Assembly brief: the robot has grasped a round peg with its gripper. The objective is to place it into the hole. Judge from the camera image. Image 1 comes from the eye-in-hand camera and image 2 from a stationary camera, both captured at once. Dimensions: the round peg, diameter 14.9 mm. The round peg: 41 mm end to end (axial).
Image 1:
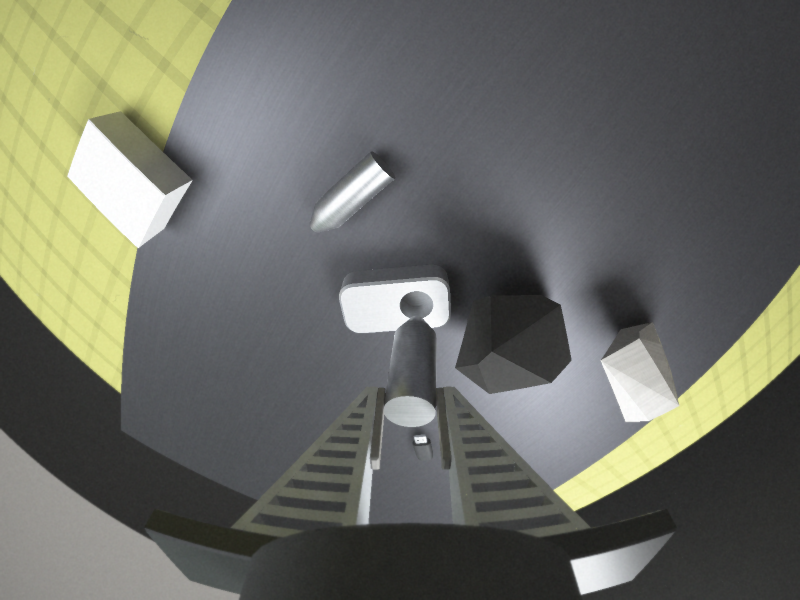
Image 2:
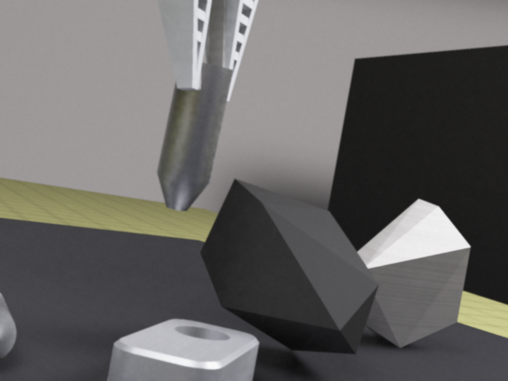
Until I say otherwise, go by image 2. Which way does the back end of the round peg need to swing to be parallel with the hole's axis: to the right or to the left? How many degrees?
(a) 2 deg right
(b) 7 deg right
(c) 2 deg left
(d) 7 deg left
c
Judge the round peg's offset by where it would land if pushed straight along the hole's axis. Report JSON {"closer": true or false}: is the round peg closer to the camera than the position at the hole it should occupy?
{"closer": false}
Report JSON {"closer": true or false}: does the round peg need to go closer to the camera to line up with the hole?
{"closer": true}
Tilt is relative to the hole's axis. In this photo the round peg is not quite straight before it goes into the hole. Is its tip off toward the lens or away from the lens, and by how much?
Away from the lens, 5°
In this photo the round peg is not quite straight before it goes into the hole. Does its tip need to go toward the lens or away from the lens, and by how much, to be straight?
Toward the lens, 5°
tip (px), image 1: [416, 322]
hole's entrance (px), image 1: [416, 305]
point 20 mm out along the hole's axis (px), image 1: [417, 331]
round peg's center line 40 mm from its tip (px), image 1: [409, 409]
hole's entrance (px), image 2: [202, 333]
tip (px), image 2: [176, 208]
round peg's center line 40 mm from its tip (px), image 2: [206, 67]
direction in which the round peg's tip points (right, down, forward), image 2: [-0.21, 0.97, 0.10]
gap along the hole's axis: 32.3 mm
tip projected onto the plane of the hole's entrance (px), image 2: [156, 322]
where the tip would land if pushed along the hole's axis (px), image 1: [415, 279]
